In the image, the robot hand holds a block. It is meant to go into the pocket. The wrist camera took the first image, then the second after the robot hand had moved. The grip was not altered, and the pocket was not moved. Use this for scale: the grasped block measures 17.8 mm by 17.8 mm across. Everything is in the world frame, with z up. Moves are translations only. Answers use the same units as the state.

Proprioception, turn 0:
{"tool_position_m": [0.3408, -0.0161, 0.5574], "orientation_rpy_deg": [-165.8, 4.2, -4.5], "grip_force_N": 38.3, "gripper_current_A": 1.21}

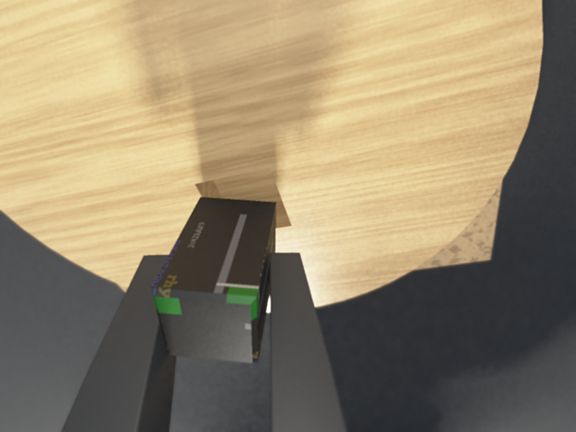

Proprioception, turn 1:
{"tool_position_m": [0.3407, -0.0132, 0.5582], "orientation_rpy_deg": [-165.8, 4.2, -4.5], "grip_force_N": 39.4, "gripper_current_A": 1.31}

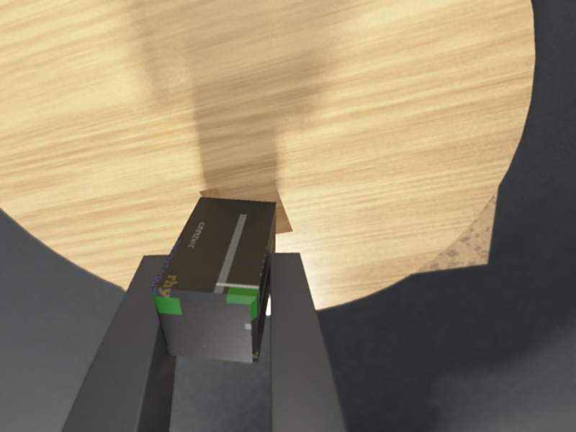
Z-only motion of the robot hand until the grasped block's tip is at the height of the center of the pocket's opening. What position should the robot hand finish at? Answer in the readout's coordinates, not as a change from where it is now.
[0.3407, -0.0132, 0.5537]

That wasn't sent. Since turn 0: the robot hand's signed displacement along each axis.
[-0.0001, 0.0029, 0.0008]
